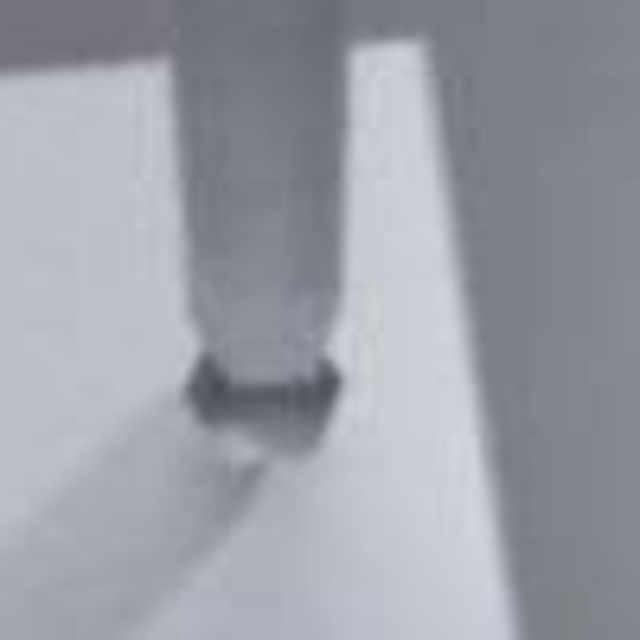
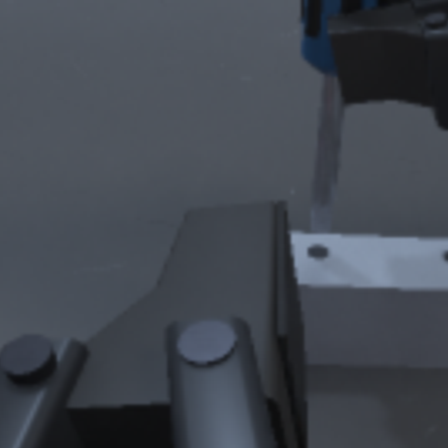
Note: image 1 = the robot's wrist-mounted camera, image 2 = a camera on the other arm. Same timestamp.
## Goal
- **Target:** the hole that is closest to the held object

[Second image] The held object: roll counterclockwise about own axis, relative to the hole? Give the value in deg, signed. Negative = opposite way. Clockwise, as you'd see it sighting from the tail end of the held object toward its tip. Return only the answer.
0
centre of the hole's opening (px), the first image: (264, 387)
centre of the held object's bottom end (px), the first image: (265, 319)
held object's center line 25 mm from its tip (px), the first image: (260, 66)
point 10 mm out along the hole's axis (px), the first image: (262, 302)
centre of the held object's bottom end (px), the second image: (320, 228)
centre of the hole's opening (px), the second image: (318, 251)
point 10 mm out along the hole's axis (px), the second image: (320, 223)
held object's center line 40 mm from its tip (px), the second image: (333, 100)
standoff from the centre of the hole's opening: 8.1 mm
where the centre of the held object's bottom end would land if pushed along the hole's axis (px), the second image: (317, 251)
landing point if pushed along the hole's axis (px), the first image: (266, 386)
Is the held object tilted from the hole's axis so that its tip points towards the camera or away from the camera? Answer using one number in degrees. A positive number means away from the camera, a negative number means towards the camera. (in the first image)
0
